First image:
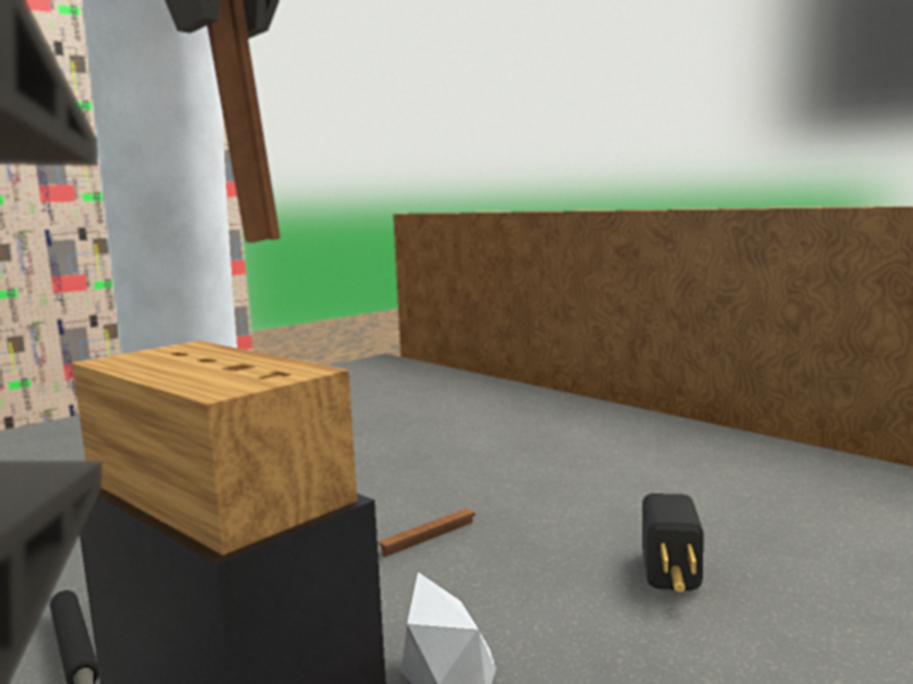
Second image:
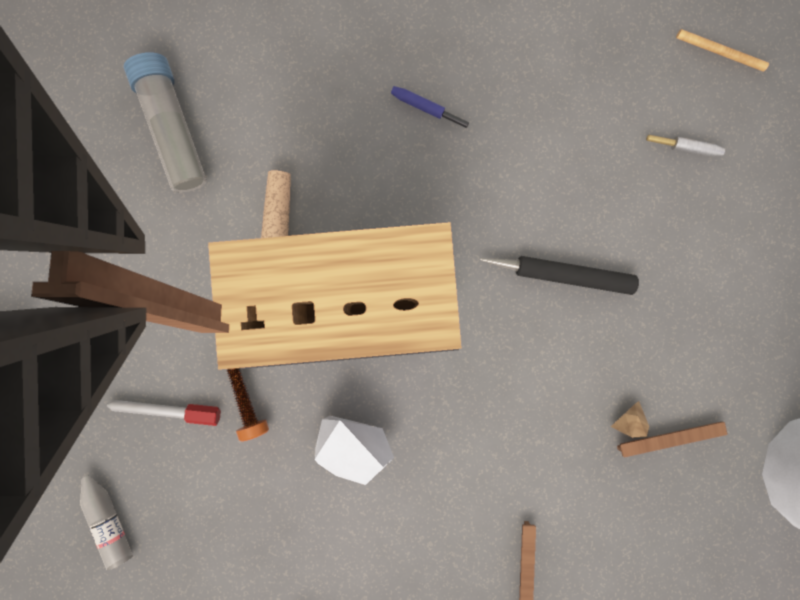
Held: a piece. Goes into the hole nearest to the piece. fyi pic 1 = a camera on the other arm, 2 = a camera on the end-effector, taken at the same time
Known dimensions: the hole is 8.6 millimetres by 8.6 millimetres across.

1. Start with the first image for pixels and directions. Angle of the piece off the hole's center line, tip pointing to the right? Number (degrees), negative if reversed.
5
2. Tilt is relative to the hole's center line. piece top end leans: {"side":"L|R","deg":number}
{"side":"L","deg":5}
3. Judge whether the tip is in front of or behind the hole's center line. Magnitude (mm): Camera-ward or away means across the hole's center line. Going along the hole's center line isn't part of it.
0.0 mm
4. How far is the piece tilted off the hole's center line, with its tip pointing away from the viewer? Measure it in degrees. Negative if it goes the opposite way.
7
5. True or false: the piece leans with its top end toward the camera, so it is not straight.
True
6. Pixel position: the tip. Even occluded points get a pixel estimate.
[260, 240]
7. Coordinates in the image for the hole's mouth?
[272, 375]
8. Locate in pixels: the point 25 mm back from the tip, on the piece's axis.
[245, 149]
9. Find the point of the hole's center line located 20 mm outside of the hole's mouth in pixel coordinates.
[266, 307]
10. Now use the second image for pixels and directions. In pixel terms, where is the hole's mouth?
[252, 317]
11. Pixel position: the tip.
[216, 318]
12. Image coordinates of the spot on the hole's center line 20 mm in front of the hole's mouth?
[235, 318]
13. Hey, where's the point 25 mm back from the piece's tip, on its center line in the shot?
[176, 306]
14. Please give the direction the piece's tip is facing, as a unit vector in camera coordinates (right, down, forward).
[0.05, 0.15, 0.99]
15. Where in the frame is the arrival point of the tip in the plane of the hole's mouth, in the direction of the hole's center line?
[252, 317]
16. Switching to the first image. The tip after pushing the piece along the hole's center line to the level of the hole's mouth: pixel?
[272, 375]
